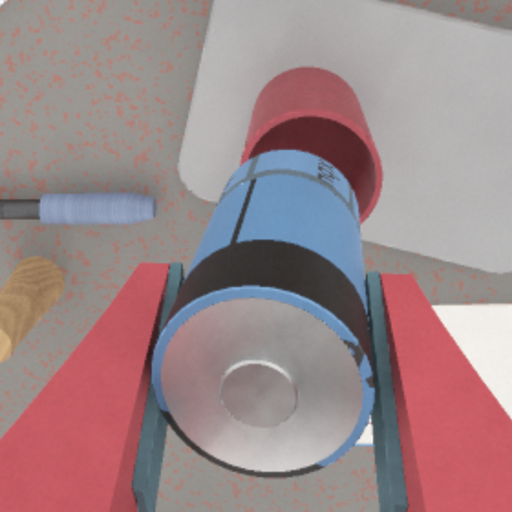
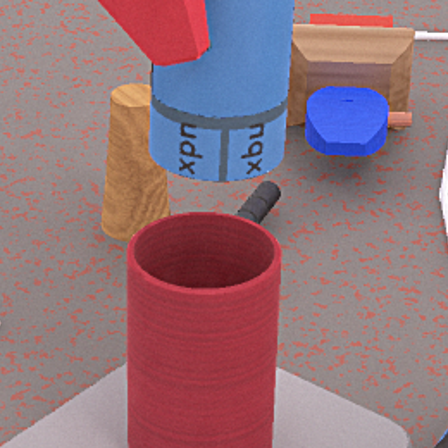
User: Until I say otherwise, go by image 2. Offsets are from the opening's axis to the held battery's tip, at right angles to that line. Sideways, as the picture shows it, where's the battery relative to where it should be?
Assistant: Too far right
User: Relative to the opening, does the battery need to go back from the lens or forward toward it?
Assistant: Forward toward the lens, 4 mm.
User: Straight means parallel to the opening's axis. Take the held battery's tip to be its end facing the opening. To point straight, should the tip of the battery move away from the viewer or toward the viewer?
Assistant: away
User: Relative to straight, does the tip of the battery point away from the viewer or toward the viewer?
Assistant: toward
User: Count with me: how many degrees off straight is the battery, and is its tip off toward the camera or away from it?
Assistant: 3 degrees, toward the camera.
